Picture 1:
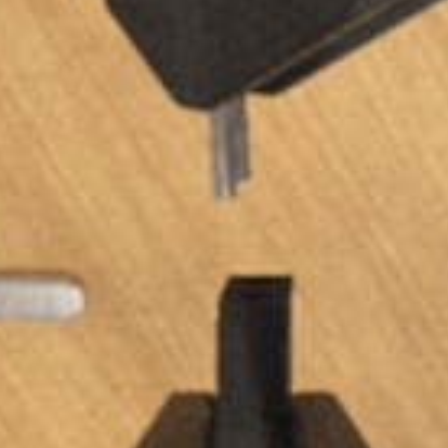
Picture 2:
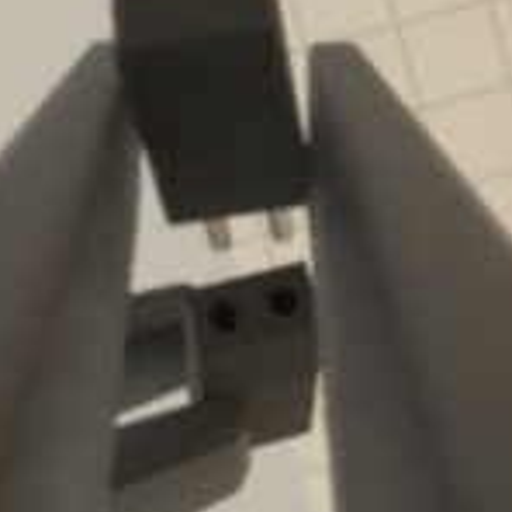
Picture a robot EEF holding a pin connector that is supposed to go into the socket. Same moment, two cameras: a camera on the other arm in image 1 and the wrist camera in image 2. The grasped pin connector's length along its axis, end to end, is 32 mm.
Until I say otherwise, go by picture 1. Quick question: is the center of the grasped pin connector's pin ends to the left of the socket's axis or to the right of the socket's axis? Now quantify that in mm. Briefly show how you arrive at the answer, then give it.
Tip at (232, 187), socket at (256, 288)
Gap along the axis ≈ 8.3 mm
Pushed straight in, it lands at (231, 287)
Its miss has a component of 24.8 px left
Scale that way ≈ 11.87 px/mm
Offset = 24.8 / 11.87 = 2.1 mm
Answer: 2.1 mm left
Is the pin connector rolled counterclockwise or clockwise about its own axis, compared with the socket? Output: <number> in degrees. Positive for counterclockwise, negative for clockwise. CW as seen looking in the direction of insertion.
-9
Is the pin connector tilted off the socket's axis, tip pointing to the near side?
No
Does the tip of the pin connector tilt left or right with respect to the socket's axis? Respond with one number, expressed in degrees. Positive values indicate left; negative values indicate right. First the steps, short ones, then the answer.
Tip at (232, 187)
10 mm back along its center line: (225, 70)
If it were straight, that would be at (233, 68)
The difference has a component of 8.5 px left
At about 11.85 px/mm, that's 8.5 / 11.85 = 0.7 mm
Its tail end leans asin(0.7 / 10) = 4° that way, so its tip points right
Answer: -4
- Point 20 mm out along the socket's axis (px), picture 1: (258, 48)
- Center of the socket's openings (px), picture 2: (254, 307)
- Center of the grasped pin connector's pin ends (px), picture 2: (251, 236)
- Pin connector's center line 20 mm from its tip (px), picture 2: (217, 100)
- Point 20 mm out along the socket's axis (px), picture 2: (259, 190)
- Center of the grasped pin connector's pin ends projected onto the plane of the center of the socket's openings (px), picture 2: (249, 282)
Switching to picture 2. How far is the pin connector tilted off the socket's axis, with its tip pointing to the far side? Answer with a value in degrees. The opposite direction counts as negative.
-1
